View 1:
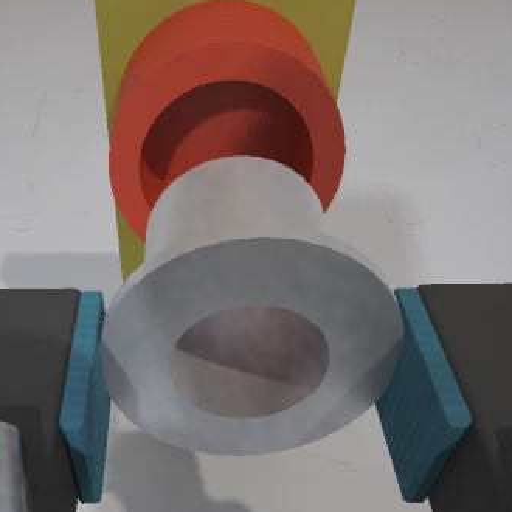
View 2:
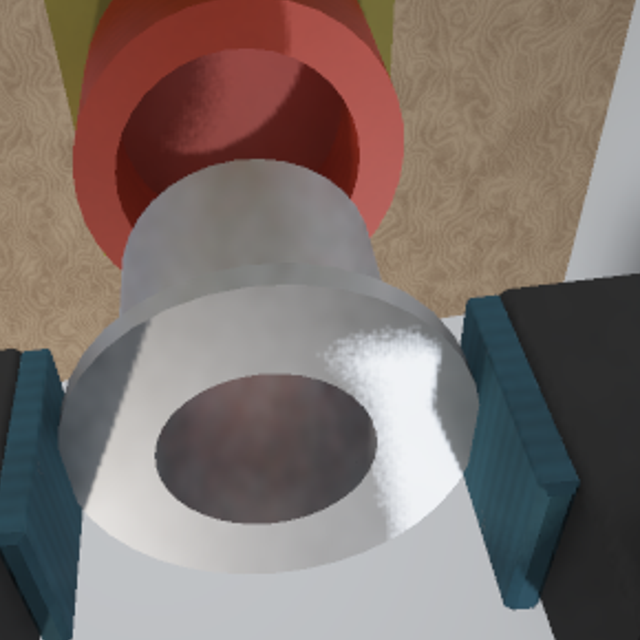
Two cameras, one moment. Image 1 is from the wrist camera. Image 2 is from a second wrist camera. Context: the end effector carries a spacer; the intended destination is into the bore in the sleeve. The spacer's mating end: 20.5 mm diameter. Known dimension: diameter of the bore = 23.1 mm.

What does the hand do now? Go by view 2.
It's lined up and straight, so slide it straight in.
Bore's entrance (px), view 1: (225, 172)
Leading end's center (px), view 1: (234, 242)
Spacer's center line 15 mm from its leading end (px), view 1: (244, 329)
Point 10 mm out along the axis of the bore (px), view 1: (230, 213)
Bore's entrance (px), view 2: (236, 175)
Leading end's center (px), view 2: (245, 276)
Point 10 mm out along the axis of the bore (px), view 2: (242, 234)
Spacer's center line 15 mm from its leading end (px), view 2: (259, 402)
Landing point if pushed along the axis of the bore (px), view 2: (234, 176)
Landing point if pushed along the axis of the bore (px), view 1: (226, 172)
